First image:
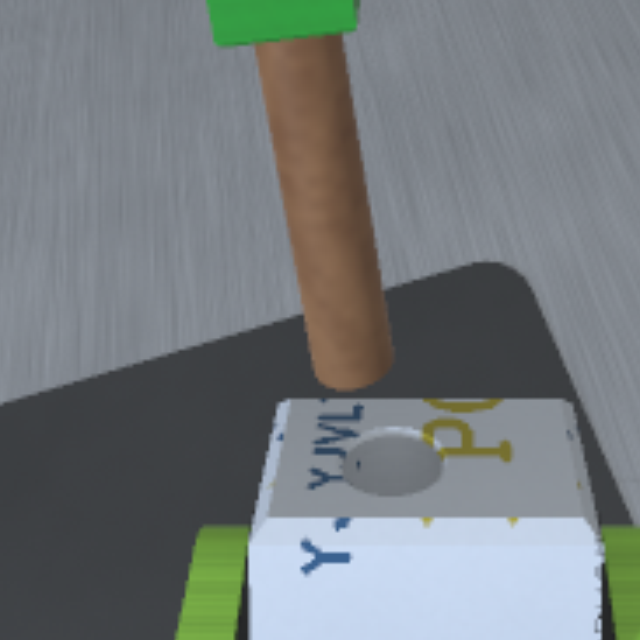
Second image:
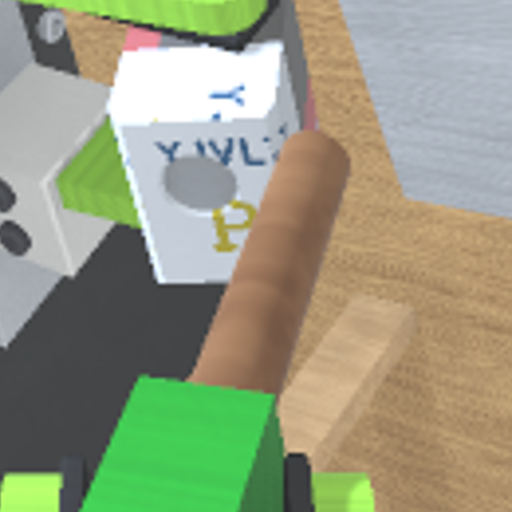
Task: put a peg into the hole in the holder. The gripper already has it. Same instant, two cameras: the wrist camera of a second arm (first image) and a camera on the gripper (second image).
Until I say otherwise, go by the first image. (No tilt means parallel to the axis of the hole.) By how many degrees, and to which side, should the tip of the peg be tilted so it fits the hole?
8° to the left
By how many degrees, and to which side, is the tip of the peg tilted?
8° to the right
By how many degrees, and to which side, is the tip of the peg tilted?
8° to the right
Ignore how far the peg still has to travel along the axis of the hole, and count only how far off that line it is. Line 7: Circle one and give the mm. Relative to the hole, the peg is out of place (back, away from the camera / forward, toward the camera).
Back, away from the camera, 13.1 mm
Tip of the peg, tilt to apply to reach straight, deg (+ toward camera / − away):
9°
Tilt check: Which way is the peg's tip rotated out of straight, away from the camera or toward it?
The tip is rotated 9° away from the camera.
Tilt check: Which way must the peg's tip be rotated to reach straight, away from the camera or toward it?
The tip must be rotated 9° toward the camera.
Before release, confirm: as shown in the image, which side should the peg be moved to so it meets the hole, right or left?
Right
